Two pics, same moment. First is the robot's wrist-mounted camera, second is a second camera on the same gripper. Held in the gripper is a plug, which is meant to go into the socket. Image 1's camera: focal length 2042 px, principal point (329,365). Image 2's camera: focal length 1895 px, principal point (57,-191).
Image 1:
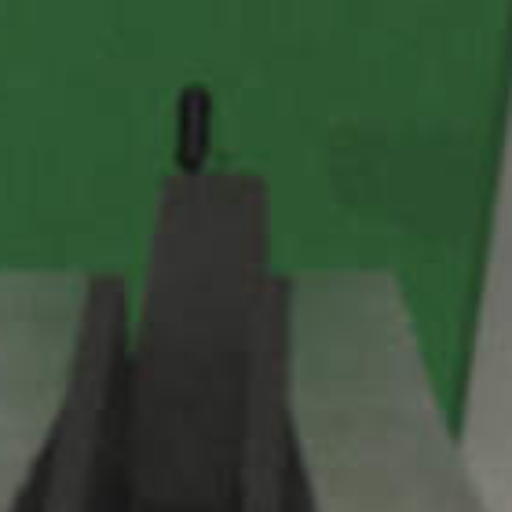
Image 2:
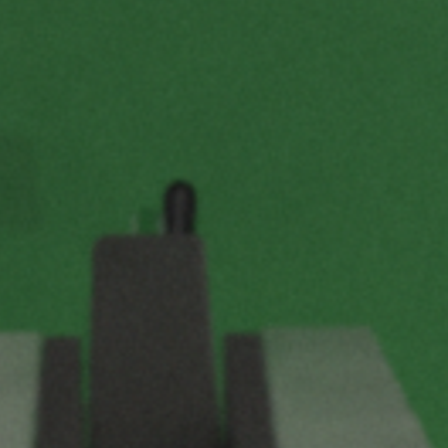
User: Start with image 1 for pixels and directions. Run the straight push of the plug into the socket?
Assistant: Not yet. Tilt the plug's tail end 2 degrees right and 6 degrees to the far side, pivoting on its tip. Turn it 4 degrees clockwise, as seen from its tail end. Move the plug 2.2 mm left and 1.0 mm to the near side. Then push it straight in.
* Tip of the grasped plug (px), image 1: (219,193)
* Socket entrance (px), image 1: (193,130)
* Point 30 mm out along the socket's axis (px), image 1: (187,344)
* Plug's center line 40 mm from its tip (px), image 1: (191,476)
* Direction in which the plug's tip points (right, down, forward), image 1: [0.00, -0.53, 0.85]
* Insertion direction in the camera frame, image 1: [-0.04, -0.61, 0.79]
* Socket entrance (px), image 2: (178,230)
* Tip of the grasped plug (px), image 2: (149,254)
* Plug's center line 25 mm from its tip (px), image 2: (154,433)
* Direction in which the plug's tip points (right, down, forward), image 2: [0.03, -0.24, 0.97]
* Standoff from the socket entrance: 8.1 mm
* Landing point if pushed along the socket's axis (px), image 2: (151,217)
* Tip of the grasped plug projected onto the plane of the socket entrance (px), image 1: (220,141)

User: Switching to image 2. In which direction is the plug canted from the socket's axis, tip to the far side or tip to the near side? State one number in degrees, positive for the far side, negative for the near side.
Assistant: -6

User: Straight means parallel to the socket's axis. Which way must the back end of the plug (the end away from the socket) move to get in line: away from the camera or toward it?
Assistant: Toward it
